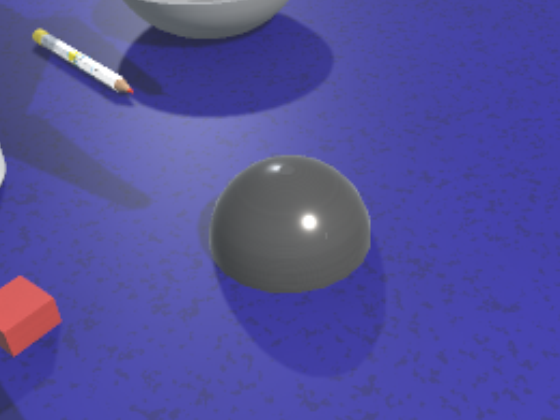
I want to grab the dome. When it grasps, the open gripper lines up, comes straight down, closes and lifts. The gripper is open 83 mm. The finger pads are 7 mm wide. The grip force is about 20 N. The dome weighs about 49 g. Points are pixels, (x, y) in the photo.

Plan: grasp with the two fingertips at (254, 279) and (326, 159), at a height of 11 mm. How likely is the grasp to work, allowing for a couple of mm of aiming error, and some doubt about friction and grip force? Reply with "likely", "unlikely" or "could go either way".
likely
